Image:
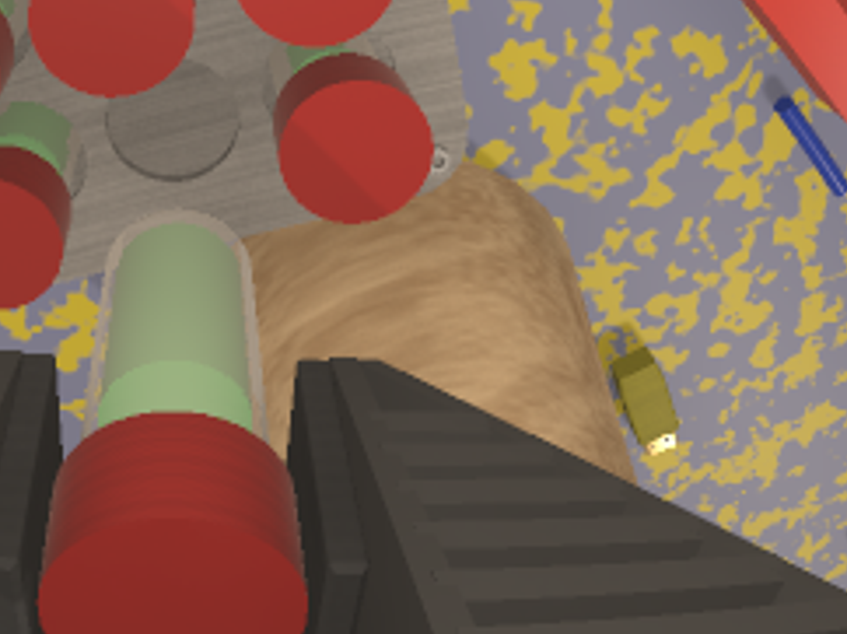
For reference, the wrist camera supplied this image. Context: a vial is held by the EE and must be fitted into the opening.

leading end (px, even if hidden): (178, 270)
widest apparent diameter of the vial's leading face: 130 px
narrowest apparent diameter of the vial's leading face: 113 px
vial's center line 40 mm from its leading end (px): (173, 555)
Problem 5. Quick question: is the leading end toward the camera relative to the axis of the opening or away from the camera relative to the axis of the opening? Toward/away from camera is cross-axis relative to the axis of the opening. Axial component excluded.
away
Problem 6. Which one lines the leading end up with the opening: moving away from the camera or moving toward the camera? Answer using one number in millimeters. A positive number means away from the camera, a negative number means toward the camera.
-0.9
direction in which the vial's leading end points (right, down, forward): [-0.06, -0.57, 0.82]
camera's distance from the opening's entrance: 13.7 cm
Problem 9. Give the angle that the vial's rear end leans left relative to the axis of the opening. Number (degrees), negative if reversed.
0
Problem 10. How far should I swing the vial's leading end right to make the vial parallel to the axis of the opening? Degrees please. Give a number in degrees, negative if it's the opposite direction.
0
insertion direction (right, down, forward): [-0.06, -0.57, 0.82]
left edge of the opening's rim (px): (105, 118)
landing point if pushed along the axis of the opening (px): (182, 127)
